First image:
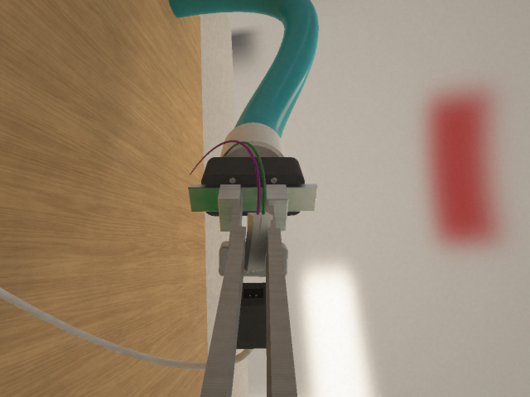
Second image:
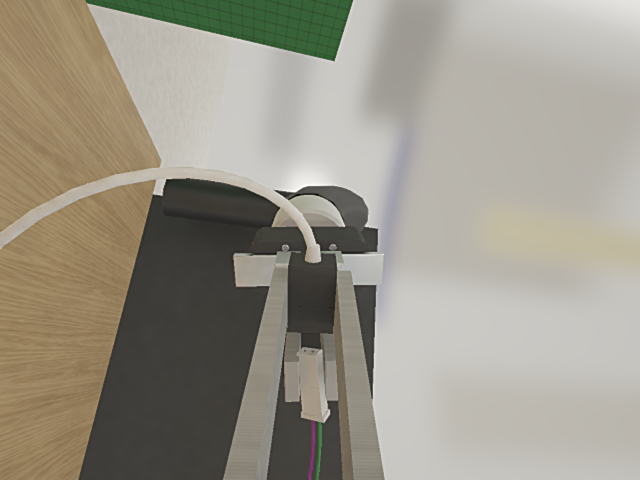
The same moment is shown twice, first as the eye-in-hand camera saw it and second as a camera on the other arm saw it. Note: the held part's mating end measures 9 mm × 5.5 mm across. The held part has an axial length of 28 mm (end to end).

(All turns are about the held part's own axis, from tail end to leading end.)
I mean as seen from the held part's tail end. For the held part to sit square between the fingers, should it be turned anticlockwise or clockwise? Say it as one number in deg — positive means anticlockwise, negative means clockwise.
-28
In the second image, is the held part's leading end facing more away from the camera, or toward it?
Toward
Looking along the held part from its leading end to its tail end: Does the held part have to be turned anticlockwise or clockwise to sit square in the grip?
Anticlockwise
